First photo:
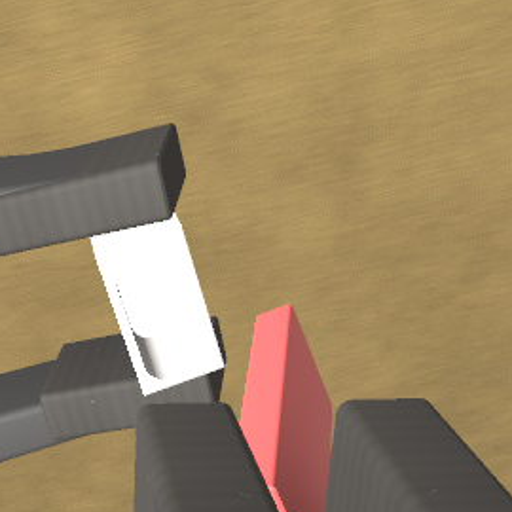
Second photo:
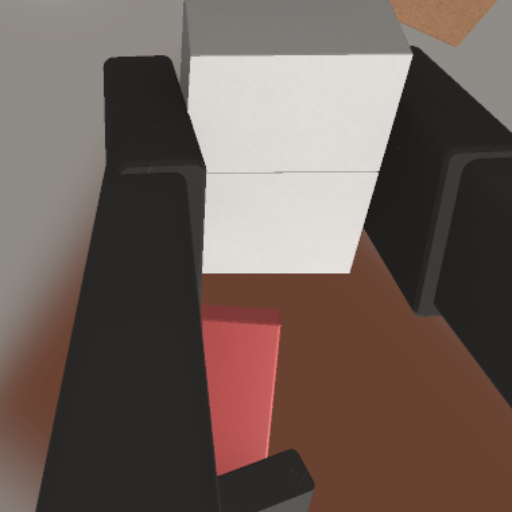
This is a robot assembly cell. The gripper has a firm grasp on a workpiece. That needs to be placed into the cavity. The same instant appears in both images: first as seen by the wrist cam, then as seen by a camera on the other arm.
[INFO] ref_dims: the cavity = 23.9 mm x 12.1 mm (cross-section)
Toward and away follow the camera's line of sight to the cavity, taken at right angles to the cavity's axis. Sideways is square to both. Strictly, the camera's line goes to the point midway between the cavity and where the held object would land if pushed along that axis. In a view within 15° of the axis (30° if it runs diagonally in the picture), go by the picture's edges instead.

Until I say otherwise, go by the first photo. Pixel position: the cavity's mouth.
[162, 314]
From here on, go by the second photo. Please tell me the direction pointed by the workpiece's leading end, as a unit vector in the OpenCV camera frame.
[-0.02, -0.88, -0.47]
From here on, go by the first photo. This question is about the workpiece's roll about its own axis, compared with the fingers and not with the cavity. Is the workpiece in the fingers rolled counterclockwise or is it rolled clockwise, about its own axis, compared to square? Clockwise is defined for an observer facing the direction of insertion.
Counterclockwise
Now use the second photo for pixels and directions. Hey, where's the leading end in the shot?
[240, 313]
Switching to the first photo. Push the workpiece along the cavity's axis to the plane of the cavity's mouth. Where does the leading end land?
[238, 273]
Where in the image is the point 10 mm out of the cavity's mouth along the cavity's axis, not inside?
[170, 333]
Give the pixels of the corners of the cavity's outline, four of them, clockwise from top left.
[108, 263], [175, 238], [213, 362], [150, 385]
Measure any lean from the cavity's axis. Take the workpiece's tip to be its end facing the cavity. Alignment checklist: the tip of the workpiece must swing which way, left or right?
left
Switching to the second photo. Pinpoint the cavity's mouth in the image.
[257, 238]
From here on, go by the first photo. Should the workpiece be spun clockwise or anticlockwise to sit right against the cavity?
clockwise
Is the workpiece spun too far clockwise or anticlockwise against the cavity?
anticlockwise
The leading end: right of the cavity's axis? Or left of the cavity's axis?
Right
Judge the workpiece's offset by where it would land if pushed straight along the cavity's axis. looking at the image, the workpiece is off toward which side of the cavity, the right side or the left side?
the right side
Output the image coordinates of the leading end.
[294, 361]
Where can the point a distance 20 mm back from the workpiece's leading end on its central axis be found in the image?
[289, 430]
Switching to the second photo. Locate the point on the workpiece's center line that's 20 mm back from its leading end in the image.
[235, 382]
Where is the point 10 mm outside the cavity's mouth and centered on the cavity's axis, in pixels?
[252, 275]
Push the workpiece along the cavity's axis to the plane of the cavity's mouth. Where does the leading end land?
[261, 175]
